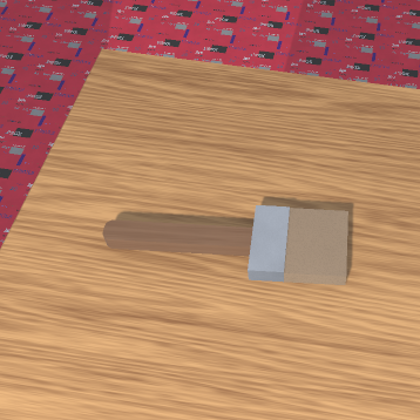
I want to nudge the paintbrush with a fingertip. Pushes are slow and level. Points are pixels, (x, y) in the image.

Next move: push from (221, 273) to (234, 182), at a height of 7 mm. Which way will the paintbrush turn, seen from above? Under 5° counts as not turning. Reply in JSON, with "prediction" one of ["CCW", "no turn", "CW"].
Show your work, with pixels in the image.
In the image, it goes mostly up.
The center of mass is at (256, 242).
The push's line passes left of the center of mass.
Pushing up, left of the center of mass, turns it clockwise.
Answer: {"prediction": "CW"}
